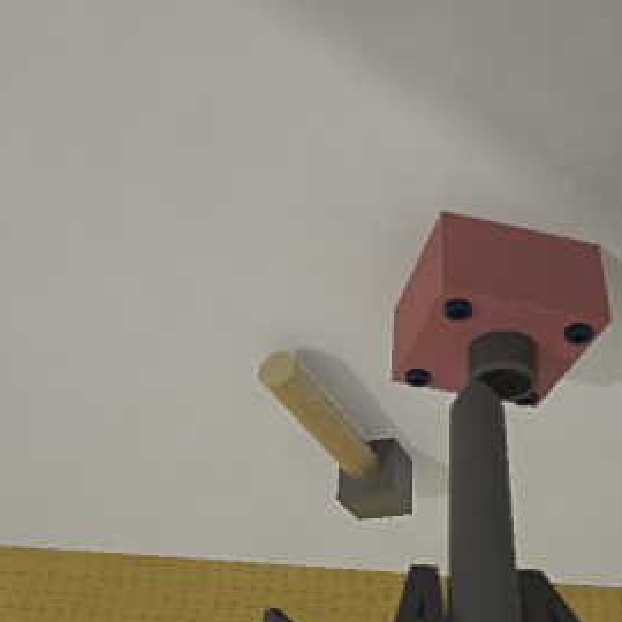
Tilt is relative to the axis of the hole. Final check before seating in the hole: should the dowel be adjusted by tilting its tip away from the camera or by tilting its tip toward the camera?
It should be adjusted by tilting its tip 19.4° toward the camera.

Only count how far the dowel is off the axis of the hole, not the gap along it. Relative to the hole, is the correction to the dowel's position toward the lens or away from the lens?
Away from the lens

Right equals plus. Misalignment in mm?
-6 mm
